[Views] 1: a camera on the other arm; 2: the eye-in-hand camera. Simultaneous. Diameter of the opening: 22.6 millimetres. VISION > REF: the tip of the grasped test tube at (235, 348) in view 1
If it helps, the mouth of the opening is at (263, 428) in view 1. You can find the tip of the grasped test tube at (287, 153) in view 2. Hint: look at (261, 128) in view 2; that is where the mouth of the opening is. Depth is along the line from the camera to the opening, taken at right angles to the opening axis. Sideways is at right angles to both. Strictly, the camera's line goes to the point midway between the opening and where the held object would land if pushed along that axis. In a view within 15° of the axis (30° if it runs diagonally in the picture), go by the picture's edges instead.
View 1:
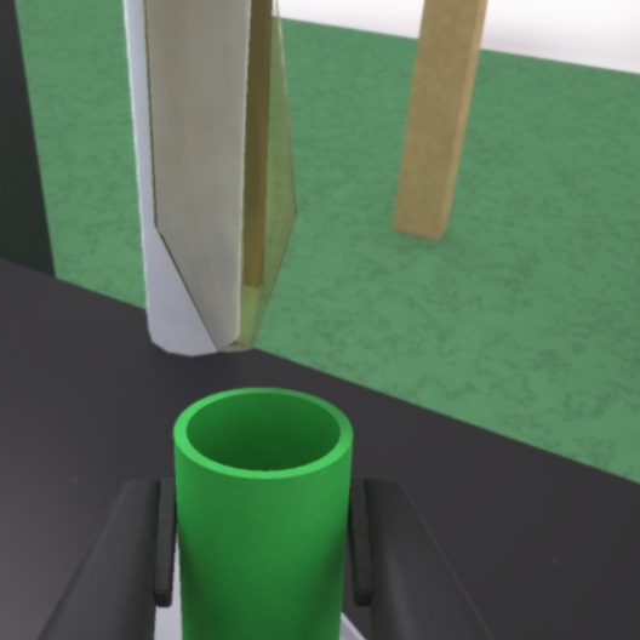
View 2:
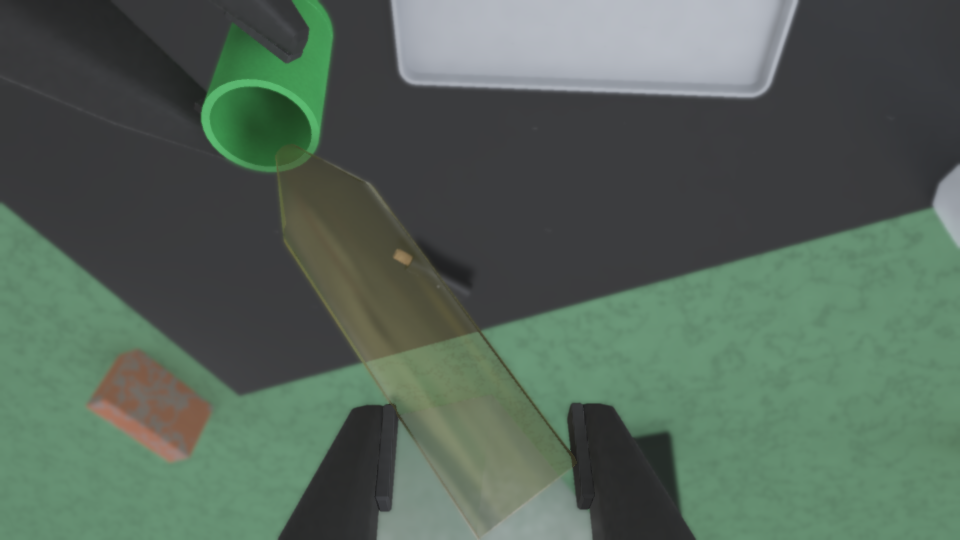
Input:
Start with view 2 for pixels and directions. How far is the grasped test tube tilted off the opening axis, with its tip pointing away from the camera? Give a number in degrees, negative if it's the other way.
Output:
-1

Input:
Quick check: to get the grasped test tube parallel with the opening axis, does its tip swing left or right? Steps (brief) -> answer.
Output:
Tip at (287, 153)
50 mm back along its center line: (408, 328)
If it were straight, that would be at (252, 340)
The difference has a component of 155.8 px right
At about 5.53 px/mm, that's 155.8 / 5.53 = 28.2 mm
Its rear end leans asin(28.2 / 50) = 34° that way, so its tip points left
Final answer: right

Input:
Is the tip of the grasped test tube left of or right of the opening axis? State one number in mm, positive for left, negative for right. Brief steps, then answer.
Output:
Tip at (287, 153), opening at (261, 128)
Gap along the axis ≈ 10.2 mm
Pushed straight in, it lands at (292, 125)
Its miss has a component of 29.4 px right
Scale that way ≈ 4.59 px/mm
Offset = 29.4 / 4.59 = 6.4 mm
Final answer: -6.4

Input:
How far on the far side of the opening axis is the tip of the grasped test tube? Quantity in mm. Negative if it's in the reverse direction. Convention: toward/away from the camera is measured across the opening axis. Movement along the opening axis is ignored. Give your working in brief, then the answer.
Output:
View 2: tip at (287, 153), opening at (261, 128)
View 1: tip at (235, 348), opening at (263, 428)
Let g be the gap along the axis, d the offset away from view 2's camera, and s the offset to the right in view 2
s ≈ 6.4 mm
In view 2 it looks 3.7 mm out along the axis: 0.62 g + 0.78 d - 0.03 s = 3.7
In view 1 it looks 11.7 mm out along the axis: 0.87 g + 0.09 d + 0.49 s = 11.7
Solving: g = 10.2 mm, d = -3.1 mm
Final answer: -3.1

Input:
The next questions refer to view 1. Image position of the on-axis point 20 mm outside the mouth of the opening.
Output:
(265, 300)

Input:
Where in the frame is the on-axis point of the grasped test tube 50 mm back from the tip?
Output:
(214, 44)

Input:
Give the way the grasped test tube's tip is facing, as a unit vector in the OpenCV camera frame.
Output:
[0.08, 0.98, -0.20]

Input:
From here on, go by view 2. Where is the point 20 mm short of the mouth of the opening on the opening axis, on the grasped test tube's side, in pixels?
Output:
(247, 186)

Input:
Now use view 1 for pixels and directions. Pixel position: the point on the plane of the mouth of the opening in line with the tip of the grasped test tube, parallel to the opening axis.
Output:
(235, 409)

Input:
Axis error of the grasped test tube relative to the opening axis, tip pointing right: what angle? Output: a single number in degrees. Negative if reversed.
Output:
4

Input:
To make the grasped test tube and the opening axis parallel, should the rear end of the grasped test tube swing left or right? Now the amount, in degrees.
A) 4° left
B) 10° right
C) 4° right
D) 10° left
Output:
C

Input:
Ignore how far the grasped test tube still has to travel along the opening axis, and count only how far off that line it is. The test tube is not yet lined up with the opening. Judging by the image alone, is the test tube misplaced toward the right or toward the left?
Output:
Toward the left

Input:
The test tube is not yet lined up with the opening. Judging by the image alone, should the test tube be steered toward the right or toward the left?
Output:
Toward the right

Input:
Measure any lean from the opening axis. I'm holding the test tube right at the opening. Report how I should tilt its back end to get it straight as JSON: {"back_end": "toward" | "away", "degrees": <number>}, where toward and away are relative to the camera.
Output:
{"back_end": "toward", "degrees": 34}

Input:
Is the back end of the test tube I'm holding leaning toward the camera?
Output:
No.
